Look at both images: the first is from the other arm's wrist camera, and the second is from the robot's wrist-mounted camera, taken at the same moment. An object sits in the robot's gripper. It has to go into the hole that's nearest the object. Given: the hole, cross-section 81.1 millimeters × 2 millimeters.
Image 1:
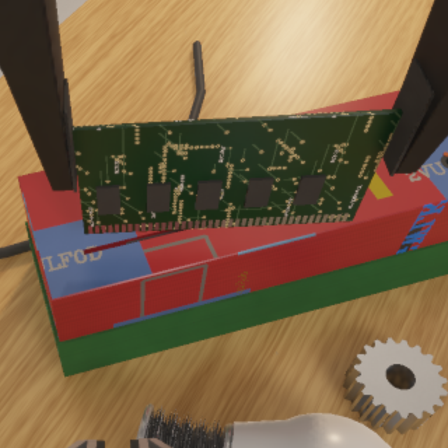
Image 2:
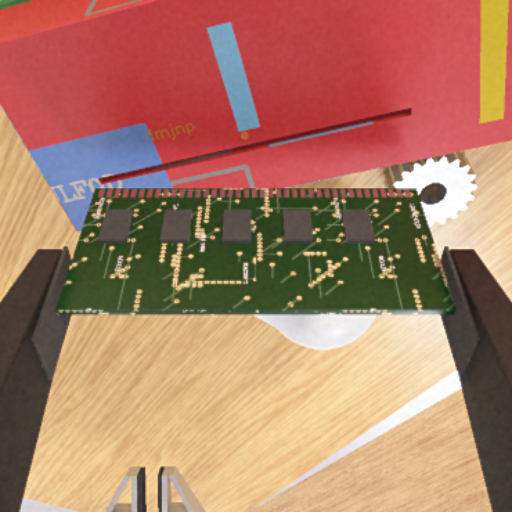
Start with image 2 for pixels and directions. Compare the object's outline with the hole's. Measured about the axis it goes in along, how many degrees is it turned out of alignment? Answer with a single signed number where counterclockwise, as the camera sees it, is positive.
-14 degrees

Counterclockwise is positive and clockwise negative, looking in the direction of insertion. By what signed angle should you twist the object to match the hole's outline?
+14°

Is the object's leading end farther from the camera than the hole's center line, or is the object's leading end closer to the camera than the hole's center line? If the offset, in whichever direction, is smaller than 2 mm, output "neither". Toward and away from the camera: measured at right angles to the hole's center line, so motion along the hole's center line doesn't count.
farther
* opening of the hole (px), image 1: [205, 222]
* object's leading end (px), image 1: [217, 226]
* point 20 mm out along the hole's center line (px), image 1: [212, 177]
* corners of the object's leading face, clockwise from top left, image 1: [90, 230], [344, 218], [346, 222], [90, 234]
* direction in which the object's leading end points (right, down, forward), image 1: [0.05, 0.55, 0.84]
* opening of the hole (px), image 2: [248, 148]
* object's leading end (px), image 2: [256, 190]
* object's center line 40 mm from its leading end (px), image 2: [256, 309]
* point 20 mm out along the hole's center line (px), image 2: [248, 195]
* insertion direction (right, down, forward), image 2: [-0.01, -0.69, 0.72]
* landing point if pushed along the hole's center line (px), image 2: [255, 174]
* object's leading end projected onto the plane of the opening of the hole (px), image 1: [214, 241]
